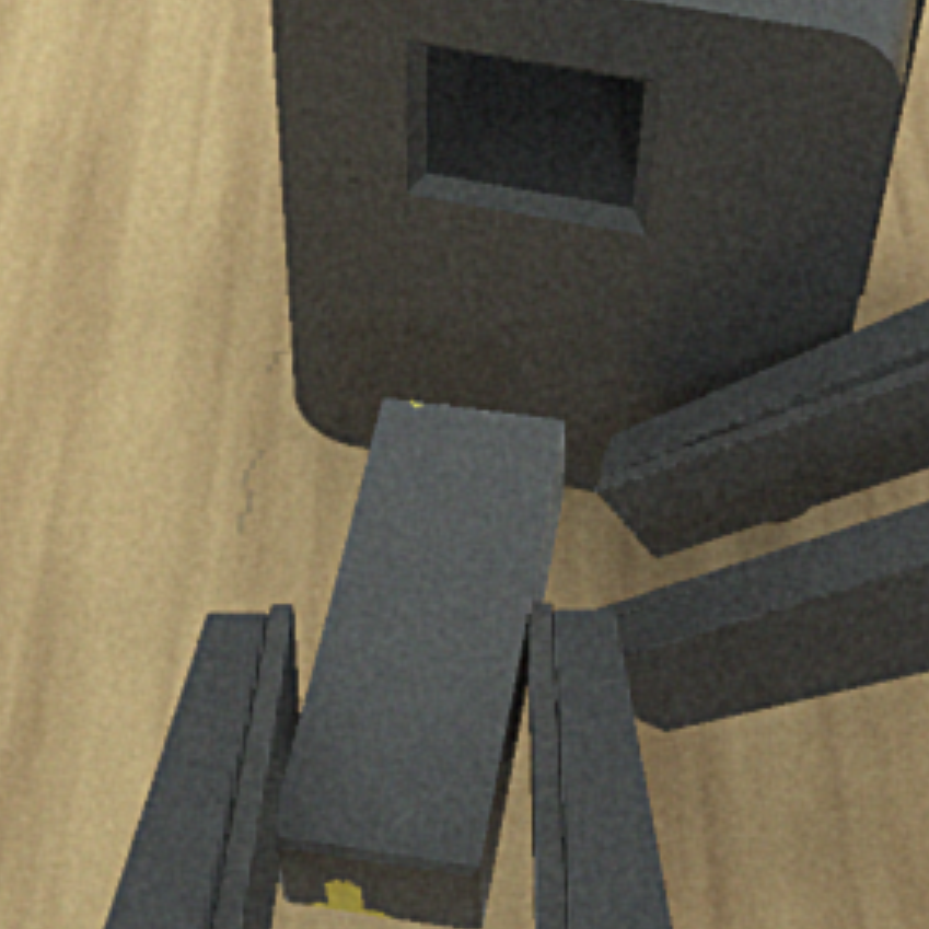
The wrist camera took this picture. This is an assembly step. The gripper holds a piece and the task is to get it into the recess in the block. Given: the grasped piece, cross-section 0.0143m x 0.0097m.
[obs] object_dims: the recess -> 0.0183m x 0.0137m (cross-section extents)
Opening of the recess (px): [528, 139]
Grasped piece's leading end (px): [476, 442]
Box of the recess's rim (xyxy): [422, 56, 642, 219]
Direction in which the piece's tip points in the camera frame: [0.17, -0.77, 0.62]
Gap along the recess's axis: 24.6 mm
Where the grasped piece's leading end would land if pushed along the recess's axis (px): [540, 241]
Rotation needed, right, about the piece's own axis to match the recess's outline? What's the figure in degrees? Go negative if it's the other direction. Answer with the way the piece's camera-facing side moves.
+1
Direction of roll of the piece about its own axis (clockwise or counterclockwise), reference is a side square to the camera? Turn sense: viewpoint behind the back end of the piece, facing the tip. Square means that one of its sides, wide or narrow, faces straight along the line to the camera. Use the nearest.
Counterclockwise
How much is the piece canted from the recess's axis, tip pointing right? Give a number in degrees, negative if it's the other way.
-4
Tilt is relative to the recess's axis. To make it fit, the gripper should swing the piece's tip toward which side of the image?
Right
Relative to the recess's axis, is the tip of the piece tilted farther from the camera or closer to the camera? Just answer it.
Closer
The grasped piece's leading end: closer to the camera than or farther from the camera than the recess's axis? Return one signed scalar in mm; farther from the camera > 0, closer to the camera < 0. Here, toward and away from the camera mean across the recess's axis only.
+10.6
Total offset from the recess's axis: 11.3 mm
